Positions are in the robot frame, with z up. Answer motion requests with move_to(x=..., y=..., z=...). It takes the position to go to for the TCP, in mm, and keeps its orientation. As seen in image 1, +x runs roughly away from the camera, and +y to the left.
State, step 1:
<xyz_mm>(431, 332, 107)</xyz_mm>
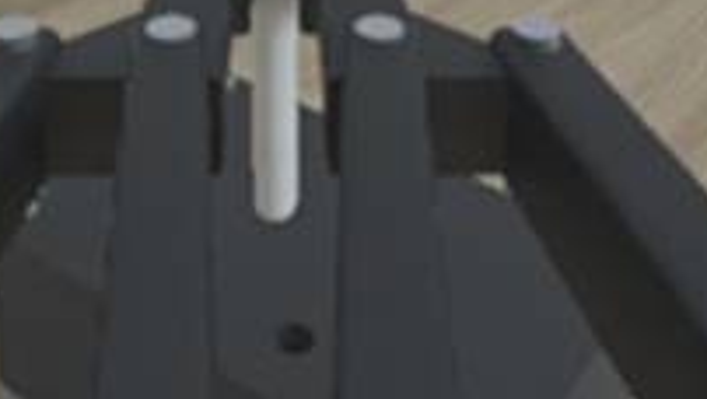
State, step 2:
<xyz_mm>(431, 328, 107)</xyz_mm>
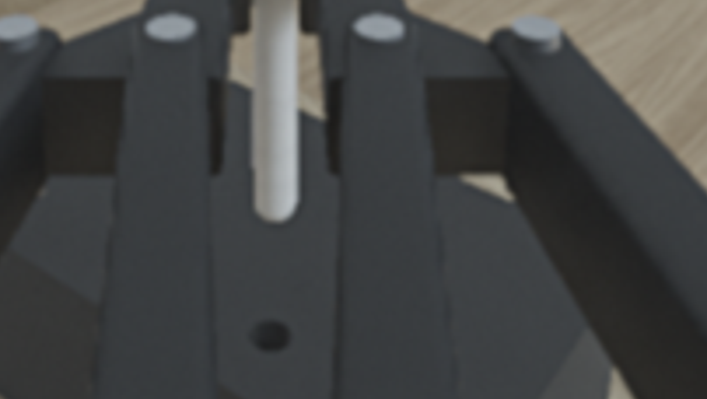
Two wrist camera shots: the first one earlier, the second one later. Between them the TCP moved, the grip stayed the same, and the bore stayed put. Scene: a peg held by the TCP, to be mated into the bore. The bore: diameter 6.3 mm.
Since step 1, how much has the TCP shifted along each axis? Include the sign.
(0, -4, 0)
